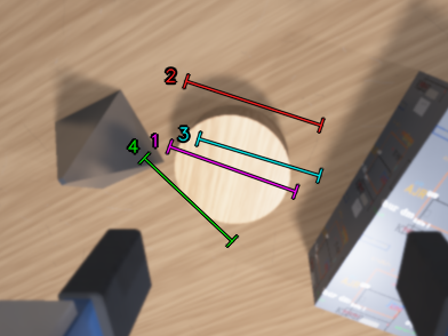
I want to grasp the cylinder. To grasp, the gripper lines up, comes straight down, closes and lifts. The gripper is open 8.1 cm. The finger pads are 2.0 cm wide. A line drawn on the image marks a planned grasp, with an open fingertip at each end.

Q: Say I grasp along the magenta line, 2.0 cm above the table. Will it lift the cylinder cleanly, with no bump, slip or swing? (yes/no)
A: yes
